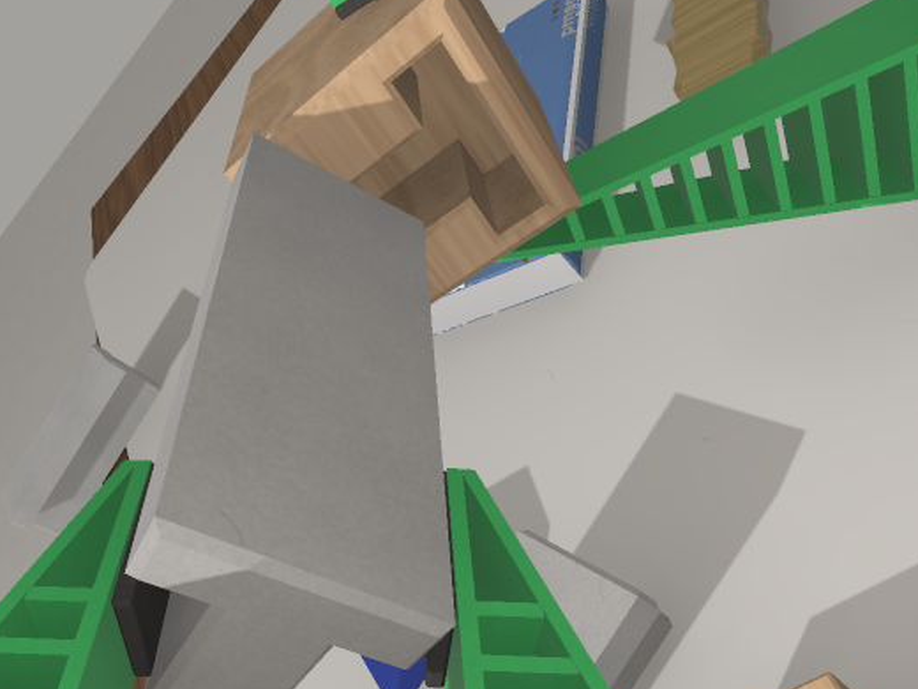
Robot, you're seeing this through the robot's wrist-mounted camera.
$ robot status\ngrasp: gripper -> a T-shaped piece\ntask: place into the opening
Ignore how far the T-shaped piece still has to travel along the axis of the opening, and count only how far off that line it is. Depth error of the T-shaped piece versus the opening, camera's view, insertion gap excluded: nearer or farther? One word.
farther
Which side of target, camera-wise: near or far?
Far.
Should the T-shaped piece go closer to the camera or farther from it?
Closer
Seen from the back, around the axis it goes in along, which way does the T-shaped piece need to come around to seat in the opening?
Clockwise
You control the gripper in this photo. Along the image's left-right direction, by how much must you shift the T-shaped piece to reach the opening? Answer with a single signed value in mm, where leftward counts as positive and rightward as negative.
-19 mm
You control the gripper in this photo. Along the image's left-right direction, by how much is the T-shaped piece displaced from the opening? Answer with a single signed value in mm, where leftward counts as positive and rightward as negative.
+19 mm
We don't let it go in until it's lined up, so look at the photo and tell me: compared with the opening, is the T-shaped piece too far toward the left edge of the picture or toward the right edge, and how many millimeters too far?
Toward the left edge, 19 mm
